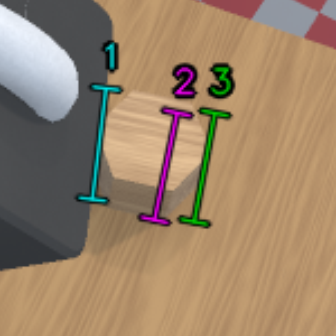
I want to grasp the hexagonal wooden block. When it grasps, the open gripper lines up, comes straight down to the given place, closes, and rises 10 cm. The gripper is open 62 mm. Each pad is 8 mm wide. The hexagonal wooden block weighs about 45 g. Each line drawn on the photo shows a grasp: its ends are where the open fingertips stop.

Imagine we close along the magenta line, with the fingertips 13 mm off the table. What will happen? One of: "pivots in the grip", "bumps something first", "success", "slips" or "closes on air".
success
